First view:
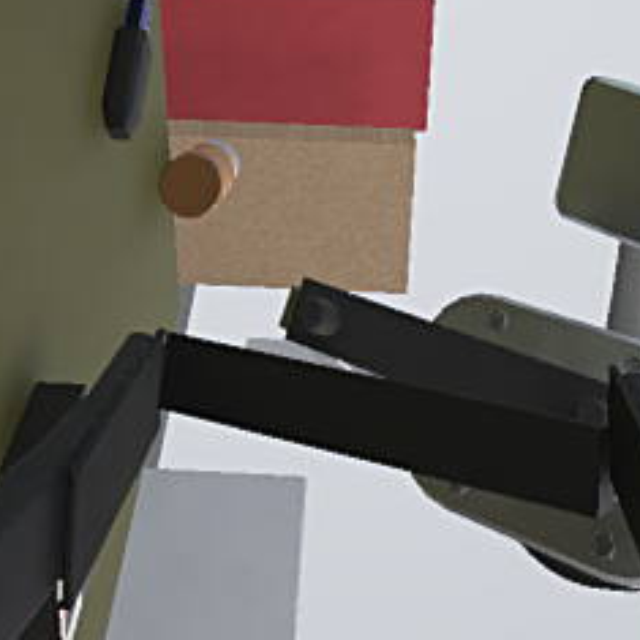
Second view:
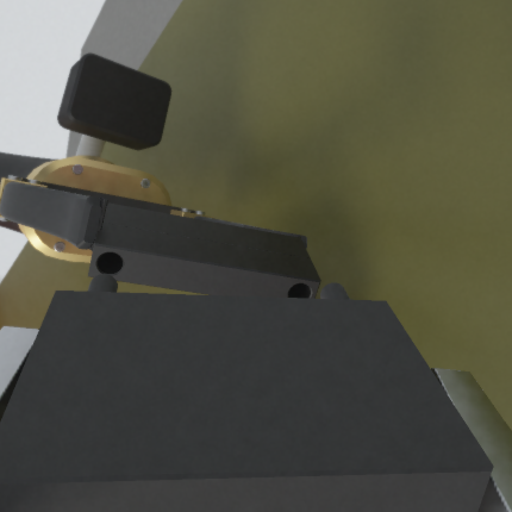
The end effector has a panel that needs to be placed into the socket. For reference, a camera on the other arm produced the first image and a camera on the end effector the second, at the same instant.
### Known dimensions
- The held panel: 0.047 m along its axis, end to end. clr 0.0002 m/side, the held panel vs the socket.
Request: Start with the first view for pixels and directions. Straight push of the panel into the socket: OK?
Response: No. Roll the panel 7.7° clockwise, as seen from its tail end. Move the panel 0.17 cm to the left and 0.85 cm toward the bottom of the picture. Then push it straight in.
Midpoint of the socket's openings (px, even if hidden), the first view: [407, 419]
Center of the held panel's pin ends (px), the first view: [440, 361]
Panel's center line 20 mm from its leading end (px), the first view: [464, 369]
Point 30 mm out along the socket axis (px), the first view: [449, 423]
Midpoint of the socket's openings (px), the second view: [208, 279]
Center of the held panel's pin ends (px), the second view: [222, 288]
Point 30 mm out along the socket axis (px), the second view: [216, 366]
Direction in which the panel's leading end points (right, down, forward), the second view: [-0.13, -0.31, 0.94]
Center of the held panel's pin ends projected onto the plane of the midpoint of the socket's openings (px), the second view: [216, 248]
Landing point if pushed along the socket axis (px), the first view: [416, 352]

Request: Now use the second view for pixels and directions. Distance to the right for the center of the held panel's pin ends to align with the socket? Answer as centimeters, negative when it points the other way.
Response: -0.28

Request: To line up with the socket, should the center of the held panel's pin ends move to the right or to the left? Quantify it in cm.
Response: 0.28 cm left
